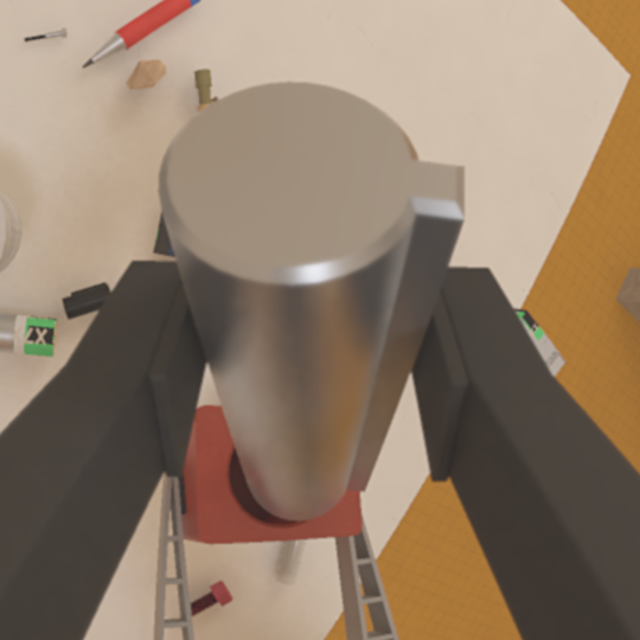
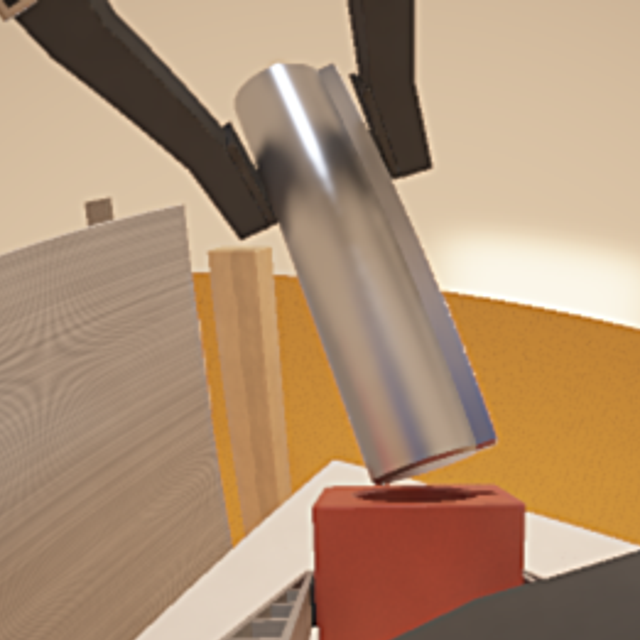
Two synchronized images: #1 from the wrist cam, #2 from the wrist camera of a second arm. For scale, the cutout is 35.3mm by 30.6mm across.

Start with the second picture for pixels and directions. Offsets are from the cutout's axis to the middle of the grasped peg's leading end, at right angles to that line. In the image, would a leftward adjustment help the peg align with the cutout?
Yes
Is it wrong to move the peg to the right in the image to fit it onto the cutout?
Yes
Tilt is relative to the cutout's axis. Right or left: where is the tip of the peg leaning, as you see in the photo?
right
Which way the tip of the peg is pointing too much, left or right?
It points too much to the right.
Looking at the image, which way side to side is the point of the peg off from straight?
Right
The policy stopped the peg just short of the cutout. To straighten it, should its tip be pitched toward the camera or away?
Its tip should be pitched away from the camera.
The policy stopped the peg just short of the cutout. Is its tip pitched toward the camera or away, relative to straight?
Its tip is pitched toward the camera.
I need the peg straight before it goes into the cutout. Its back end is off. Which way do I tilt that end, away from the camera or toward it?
Toward the camera.
